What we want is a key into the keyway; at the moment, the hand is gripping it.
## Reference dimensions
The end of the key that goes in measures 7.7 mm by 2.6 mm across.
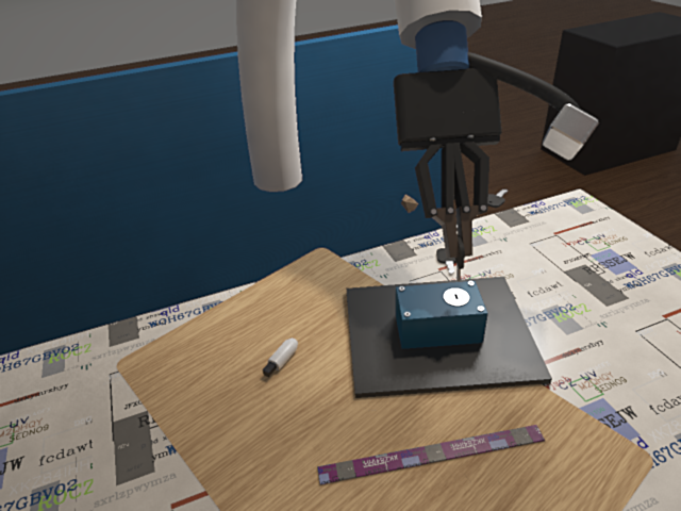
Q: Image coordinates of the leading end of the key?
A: (458, 281)

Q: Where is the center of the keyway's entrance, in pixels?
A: (456, 296)

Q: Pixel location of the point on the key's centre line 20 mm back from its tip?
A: (458, 264)

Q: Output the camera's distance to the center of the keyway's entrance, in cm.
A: 52.2 cm

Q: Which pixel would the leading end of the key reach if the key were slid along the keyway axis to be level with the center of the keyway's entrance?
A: (456, 296)

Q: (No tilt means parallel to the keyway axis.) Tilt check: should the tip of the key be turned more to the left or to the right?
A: left

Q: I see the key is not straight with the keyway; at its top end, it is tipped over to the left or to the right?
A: It is tipped to the left.

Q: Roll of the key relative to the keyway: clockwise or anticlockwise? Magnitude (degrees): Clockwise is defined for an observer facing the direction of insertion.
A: Hard to tell from this view: probably between 14° clockwise and 33° anticlockwise. I'd look again from closer, or from another side.

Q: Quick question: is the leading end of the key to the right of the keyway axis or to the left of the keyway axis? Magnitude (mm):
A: 0.1 mm right

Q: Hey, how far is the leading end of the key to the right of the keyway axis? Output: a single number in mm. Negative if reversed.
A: 0.1
